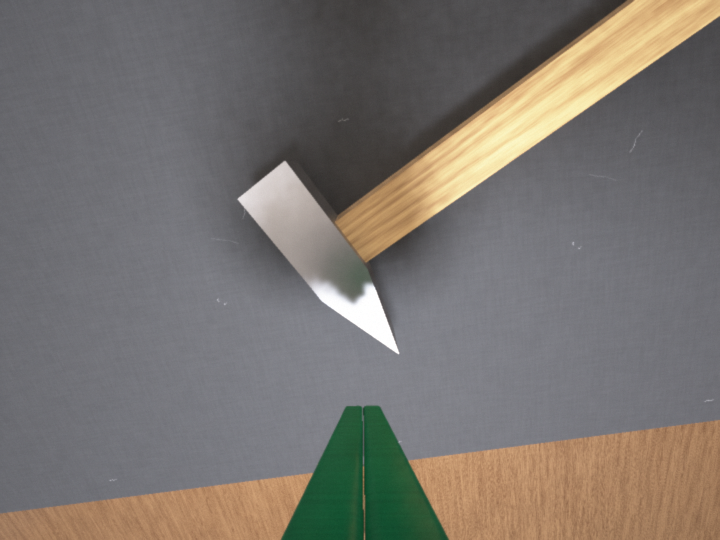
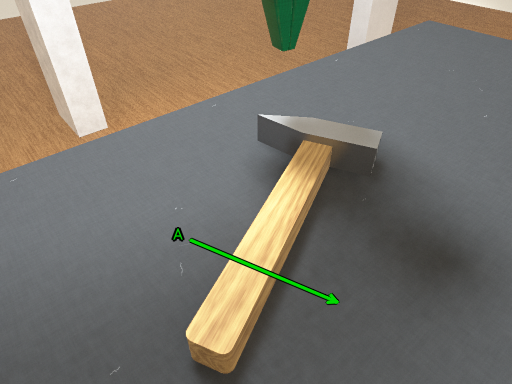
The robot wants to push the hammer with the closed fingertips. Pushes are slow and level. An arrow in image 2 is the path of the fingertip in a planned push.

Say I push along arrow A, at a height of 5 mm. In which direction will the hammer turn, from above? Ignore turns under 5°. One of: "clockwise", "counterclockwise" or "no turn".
counterclockwise
